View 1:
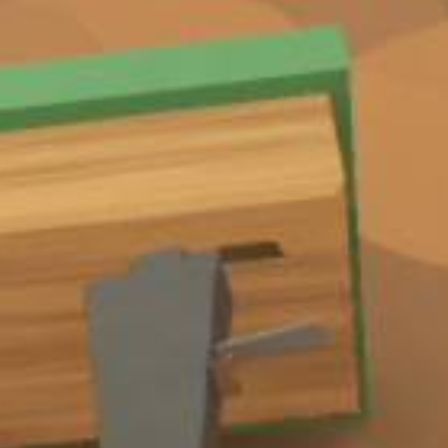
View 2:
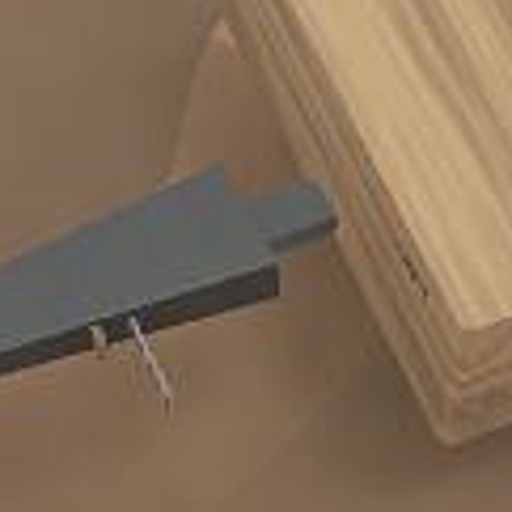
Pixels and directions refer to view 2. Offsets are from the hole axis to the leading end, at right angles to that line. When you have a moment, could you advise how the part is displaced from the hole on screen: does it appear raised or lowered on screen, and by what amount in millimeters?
Raised, 10 mm
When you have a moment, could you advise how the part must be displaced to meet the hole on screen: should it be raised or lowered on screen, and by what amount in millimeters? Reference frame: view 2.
Lowered, 10 mm
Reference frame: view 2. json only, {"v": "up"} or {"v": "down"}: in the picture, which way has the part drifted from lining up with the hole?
{"v": "up"}
